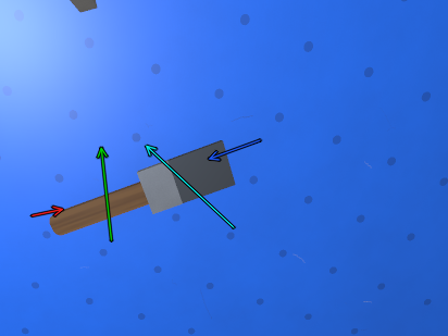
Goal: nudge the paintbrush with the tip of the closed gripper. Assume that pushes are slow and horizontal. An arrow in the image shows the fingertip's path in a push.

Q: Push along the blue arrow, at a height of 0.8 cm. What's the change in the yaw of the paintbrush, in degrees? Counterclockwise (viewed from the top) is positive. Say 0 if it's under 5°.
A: 0
